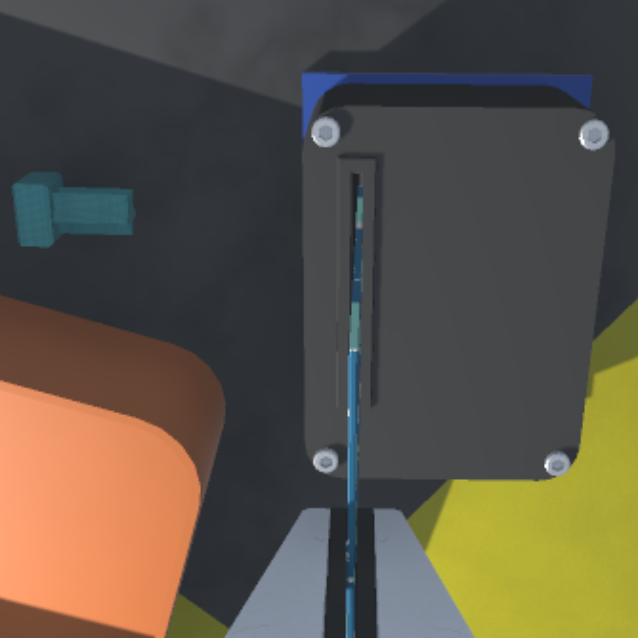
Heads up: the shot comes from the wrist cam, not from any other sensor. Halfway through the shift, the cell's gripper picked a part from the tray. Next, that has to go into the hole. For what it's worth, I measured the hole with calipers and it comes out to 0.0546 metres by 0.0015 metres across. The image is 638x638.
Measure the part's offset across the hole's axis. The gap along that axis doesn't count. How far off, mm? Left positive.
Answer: -0.9 mm
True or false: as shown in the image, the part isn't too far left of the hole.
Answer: True
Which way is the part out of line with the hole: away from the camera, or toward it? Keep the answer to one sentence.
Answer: It is out of line toward the camera.
